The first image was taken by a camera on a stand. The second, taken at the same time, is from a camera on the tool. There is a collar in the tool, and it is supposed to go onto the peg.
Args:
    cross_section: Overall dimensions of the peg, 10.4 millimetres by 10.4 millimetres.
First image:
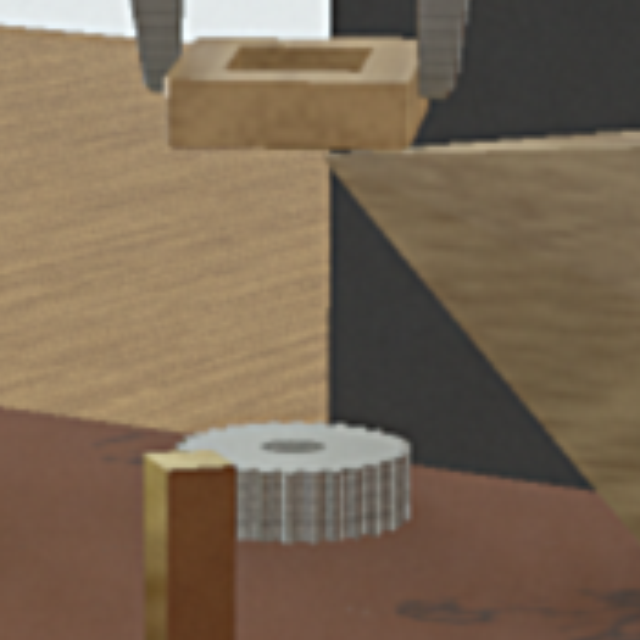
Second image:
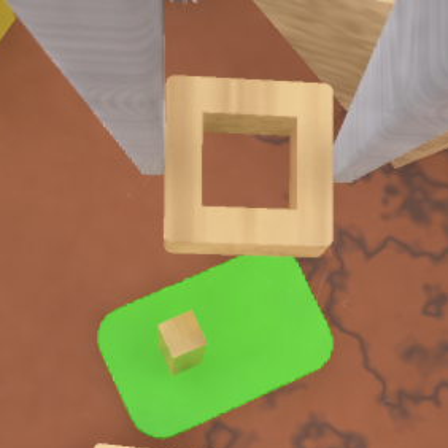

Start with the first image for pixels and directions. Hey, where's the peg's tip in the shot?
[189, 459]
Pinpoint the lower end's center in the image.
[299, 126]
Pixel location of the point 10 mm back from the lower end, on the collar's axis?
[299, 59]
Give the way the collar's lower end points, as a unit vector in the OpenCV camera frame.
[0.00, 0.97, 0.23]
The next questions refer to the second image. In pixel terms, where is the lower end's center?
[245, 177]
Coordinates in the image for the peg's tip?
[182, 334]
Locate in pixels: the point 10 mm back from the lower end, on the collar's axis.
[249, 161]
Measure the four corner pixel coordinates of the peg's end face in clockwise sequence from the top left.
[157, 324], [191, 309], [207, 343], [173, 358]
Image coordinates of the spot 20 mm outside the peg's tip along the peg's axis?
[184, 319]
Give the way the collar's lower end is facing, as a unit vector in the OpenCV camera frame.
[-0.09, 0.07, 0.99]
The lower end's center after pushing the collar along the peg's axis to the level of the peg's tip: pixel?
[228, 239]
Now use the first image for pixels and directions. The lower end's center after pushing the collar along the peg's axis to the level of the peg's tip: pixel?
[298, 421]
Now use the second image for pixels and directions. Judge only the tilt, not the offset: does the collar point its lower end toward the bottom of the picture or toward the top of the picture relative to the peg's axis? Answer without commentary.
up
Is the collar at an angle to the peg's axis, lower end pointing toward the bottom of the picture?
no
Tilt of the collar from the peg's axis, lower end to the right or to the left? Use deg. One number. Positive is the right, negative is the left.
0
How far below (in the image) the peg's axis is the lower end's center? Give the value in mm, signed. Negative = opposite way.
-27.7
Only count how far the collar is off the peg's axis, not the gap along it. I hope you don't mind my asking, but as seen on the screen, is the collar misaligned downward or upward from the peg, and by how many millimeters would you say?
Upward, 27.7 mm
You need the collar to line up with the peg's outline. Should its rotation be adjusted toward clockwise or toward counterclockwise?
It should be adjusted toward counterclockwise.
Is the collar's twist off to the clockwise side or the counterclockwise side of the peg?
clockwise
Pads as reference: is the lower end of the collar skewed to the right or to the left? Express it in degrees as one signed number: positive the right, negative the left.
0
